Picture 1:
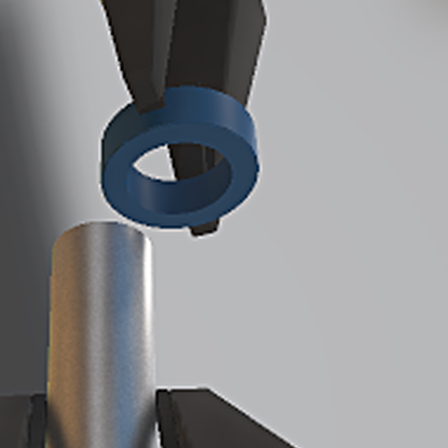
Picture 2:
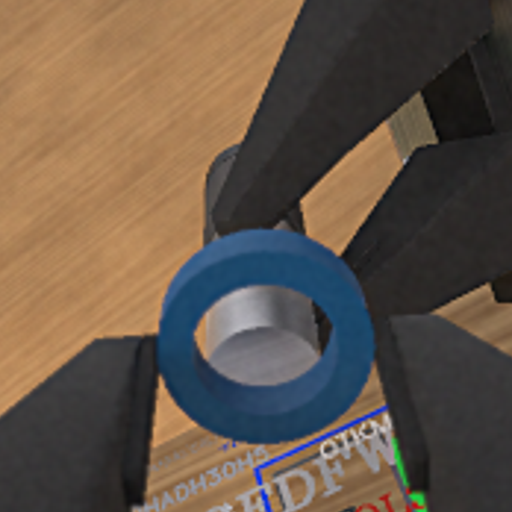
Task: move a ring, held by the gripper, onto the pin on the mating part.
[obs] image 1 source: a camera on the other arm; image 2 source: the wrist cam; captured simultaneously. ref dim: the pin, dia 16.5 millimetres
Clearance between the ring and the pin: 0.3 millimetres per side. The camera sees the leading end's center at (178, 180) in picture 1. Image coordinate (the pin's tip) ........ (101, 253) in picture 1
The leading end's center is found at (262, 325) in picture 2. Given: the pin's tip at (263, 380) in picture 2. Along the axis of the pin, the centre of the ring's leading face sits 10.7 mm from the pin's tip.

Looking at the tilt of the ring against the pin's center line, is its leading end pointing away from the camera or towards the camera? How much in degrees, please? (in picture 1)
0°
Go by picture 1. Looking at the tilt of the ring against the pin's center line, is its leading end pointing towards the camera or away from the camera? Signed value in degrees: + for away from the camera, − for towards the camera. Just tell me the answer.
0
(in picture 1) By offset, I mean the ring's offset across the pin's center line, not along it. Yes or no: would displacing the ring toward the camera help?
No
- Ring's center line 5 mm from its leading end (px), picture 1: (177, 157)
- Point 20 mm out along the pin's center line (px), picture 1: (102, 160)
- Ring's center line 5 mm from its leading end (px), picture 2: (263, 342)
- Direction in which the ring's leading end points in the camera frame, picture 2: [0.08, -0.45, 0.89]
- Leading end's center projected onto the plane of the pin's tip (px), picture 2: (260, 291)
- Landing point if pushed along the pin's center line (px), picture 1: (181, 232)
